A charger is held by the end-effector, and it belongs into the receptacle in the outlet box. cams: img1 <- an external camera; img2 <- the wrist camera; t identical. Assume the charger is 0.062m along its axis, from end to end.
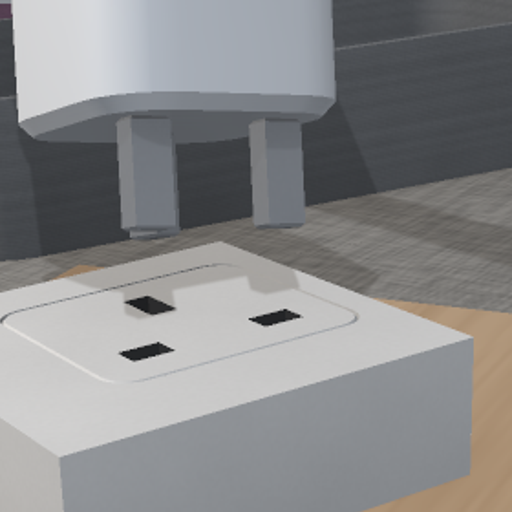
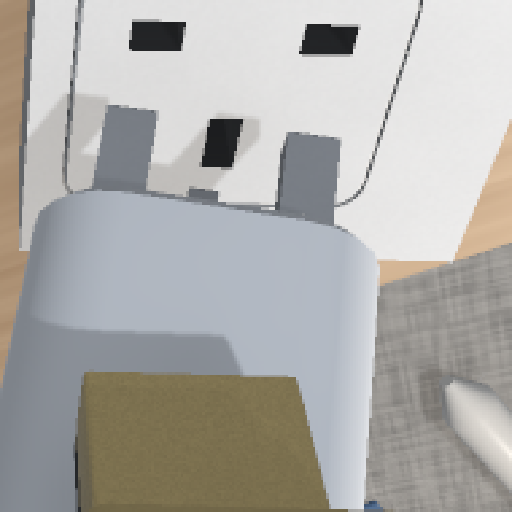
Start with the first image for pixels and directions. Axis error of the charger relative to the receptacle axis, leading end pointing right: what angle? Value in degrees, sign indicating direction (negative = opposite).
0.1
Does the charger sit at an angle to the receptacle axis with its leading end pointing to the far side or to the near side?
Near side
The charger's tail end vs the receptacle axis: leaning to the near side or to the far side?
Far side
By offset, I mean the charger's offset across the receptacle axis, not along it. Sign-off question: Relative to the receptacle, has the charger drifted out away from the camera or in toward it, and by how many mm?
Out away from the camera, 5 mm
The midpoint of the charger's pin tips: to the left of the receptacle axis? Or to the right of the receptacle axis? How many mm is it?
Right, 1 mm
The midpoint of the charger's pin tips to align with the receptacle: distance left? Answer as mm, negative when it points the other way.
1
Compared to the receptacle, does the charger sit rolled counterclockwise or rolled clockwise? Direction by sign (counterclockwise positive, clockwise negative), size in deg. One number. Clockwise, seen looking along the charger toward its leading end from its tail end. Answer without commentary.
0.0
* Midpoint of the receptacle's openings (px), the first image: [176, 317]
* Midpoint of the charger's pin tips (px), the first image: [180, 234]
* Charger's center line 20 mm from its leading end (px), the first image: [173, 96]
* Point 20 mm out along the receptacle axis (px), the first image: [169, 184]
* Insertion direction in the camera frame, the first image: [0.06, 0.92, 0.39]
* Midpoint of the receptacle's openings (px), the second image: [230, 98]
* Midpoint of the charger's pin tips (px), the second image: [208, 172]
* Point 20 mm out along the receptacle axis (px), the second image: [250, 196]
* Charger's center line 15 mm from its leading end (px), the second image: [194, 270]
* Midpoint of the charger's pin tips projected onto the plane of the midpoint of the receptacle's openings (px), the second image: [199, 119]
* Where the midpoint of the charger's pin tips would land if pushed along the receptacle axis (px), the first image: [184, 306]
